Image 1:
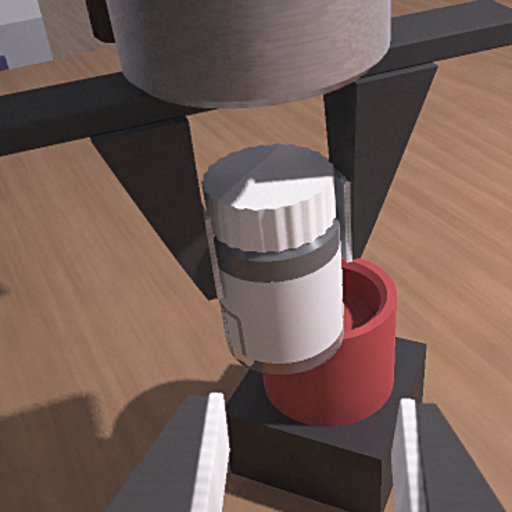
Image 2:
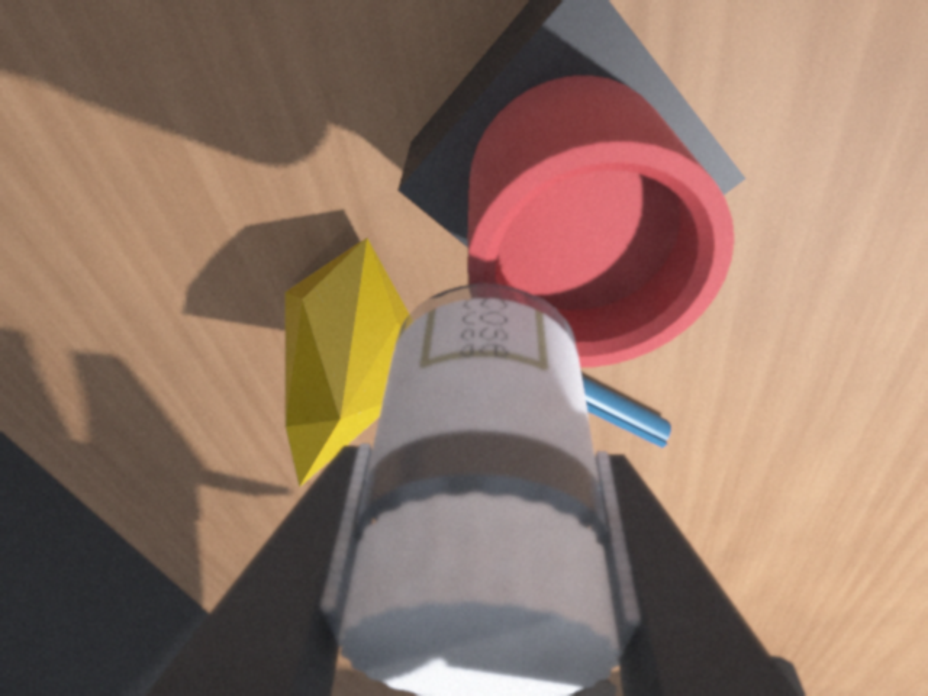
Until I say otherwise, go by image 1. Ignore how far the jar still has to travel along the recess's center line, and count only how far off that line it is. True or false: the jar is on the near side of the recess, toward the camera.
True
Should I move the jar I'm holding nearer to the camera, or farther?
I should move it farther.
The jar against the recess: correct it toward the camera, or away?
away
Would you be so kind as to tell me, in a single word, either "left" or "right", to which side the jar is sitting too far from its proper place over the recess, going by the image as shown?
left
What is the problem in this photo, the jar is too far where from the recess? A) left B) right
A
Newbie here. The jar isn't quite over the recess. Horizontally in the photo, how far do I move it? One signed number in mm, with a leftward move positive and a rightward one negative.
-13 mm
